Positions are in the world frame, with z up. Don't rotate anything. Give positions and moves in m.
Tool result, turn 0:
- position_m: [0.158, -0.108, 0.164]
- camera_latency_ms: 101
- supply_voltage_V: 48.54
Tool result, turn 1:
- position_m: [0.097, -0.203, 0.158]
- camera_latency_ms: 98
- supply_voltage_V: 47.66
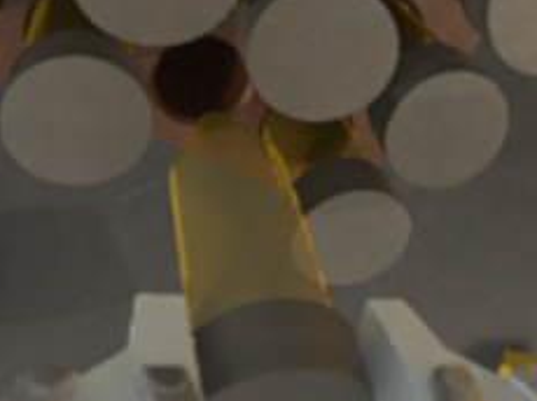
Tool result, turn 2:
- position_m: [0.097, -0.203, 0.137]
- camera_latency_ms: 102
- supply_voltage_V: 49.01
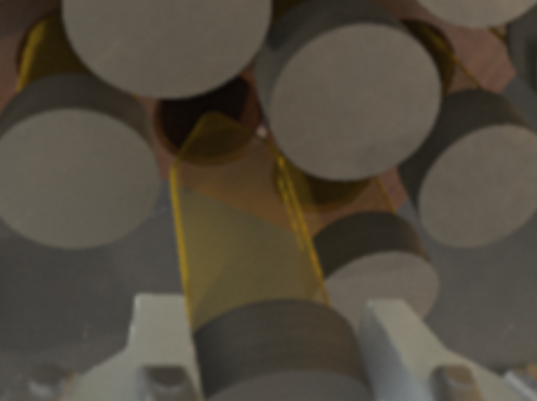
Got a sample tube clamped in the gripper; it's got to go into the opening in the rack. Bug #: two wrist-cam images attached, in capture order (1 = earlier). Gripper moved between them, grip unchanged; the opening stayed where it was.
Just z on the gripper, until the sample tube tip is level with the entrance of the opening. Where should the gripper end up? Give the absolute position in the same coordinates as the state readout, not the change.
[0.097, -0.203, 0.135]
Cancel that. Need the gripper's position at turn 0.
[0.158, -0.108, 0.164]
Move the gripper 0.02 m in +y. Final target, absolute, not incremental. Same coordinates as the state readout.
[0.097, -0.183, 0.137]
